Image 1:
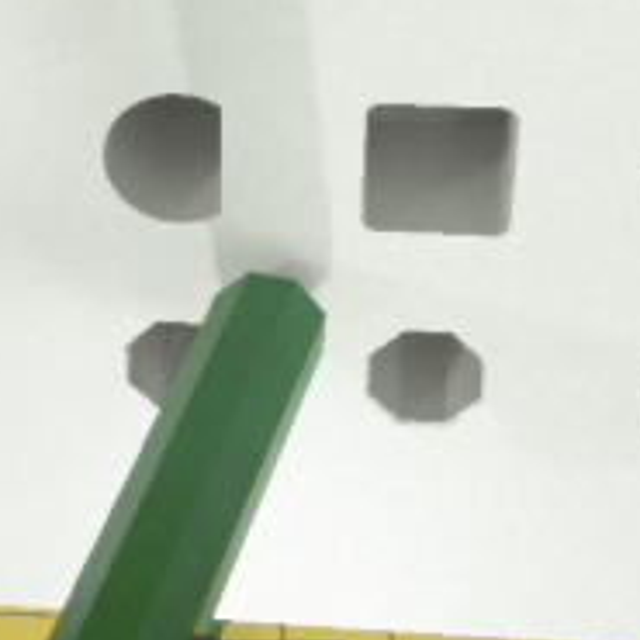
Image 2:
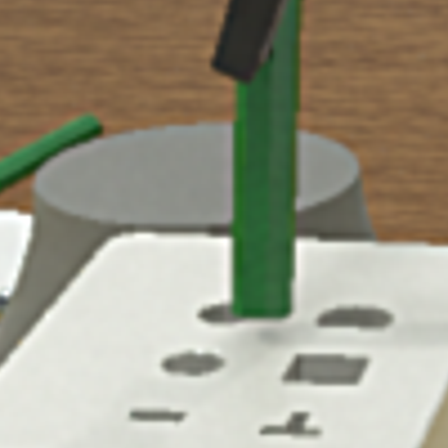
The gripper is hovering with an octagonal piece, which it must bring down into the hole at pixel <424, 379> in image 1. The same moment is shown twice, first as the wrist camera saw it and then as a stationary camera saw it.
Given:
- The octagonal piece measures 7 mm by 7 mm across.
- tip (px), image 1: [271, 319]
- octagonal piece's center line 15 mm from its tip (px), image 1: [207, 461]
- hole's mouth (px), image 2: [193, 362]
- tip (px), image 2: [261, 315]
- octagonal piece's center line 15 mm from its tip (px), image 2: [264, 189]
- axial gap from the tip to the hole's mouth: 2.4 mm
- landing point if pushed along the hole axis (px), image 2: [262, 334]
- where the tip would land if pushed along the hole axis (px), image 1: [273, 297]
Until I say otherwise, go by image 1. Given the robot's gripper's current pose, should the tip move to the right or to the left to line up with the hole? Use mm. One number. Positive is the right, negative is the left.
+9.9
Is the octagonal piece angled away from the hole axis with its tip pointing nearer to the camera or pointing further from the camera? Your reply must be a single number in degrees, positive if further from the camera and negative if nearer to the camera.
+1
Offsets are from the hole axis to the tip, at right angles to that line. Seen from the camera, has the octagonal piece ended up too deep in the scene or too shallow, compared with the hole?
Too shallow
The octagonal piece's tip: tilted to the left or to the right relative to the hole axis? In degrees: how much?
10 deg right
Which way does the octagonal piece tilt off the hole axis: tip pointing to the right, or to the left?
right
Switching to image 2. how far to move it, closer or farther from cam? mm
closer, 7.9 mm
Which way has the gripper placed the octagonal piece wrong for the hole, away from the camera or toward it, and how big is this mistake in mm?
Away from the camera, 7.9 mm.
